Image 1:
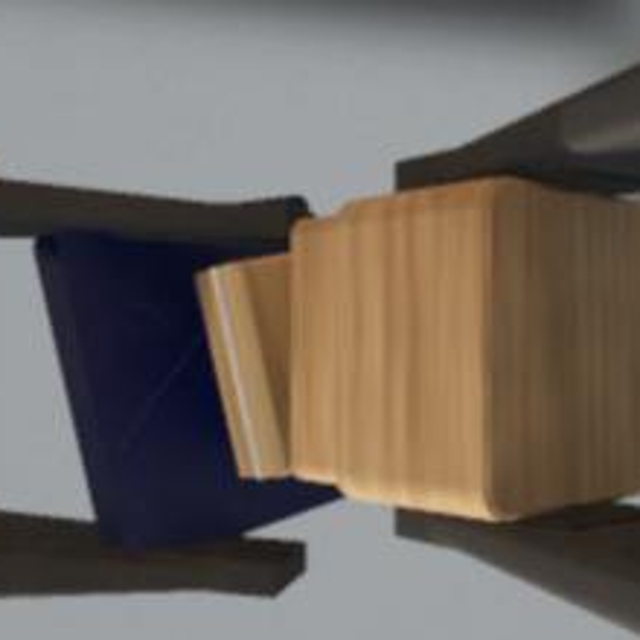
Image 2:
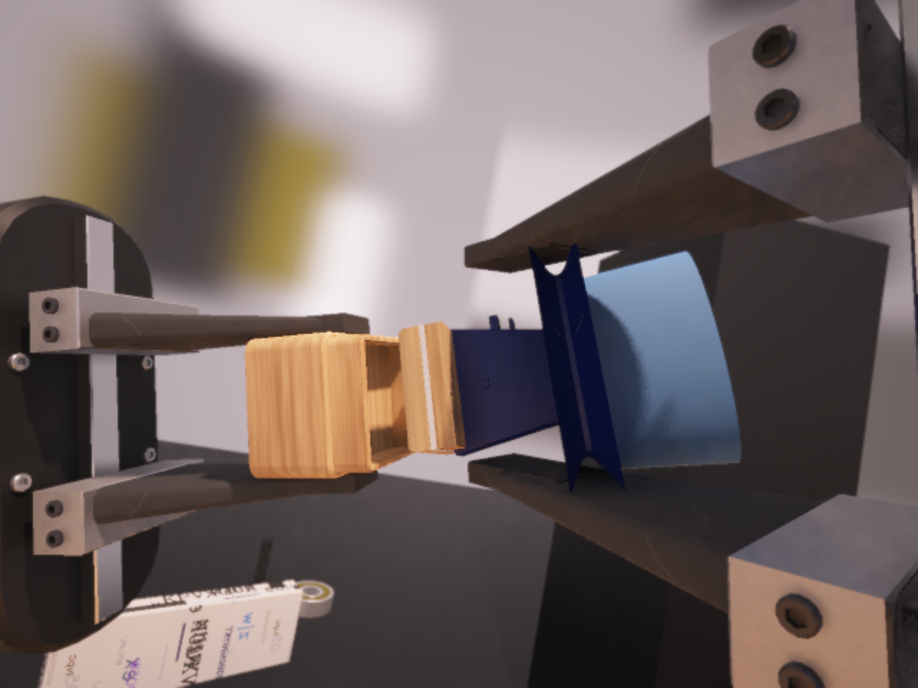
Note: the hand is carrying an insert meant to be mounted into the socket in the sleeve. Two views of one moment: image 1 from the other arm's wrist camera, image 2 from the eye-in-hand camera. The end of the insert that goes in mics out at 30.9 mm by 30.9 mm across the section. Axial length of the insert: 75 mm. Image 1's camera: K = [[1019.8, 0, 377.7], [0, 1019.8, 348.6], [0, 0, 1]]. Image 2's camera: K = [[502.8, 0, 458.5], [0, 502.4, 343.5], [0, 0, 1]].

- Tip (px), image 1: (346, 348)
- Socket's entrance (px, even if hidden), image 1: (382, 349)
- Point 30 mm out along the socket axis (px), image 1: (255, 349)
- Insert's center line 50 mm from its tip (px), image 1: (190, 375)
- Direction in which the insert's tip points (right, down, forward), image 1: [0.61, -0.10, -0.79]
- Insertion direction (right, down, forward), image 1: [0.70, 0.00, -0.72]
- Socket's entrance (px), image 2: (395, 398)
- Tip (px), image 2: (421, 397)
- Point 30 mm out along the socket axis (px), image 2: (499, 393)
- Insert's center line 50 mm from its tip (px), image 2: (607, 367)
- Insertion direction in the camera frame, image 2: [-0.95, 0.08, 0.30]
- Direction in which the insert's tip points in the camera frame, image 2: [-0.97, 0.17, 0.19]
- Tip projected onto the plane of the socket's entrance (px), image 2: (395, 398)
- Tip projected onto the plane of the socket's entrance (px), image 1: (383, 348)

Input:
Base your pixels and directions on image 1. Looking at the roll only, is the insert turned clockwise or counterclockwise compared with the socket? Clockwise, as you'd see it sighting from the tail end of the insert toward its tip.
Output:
Clockwise

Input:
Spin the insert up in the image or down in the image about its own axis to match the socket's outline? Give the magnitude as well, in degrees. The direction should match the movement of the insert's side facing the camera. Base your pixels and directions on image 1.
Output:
Up, 11 deg

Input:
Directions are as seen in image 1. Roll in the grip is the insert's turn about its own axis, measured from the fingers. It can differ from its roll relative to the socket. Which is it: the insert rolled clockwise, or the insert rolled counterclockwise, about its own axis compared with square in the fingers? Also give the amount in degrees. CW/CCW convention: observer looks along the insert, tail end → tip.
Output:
Clockwise, 12 deg

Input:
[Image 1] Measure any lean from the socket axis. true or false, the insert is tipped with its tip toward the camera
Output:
true

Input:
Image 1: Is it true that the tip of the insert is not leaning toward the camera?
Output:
No

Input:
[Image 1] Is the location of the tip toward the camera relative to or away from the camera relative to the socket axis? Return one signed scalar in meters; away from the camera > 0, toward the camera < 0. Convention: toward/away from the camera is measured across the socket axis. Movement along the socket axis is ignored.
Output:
0.000

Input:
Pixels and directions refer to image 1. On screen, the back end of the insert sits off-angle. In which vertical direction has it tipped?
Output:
Down

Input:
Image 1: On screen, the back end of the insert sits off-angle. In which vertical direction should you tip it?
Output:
Up
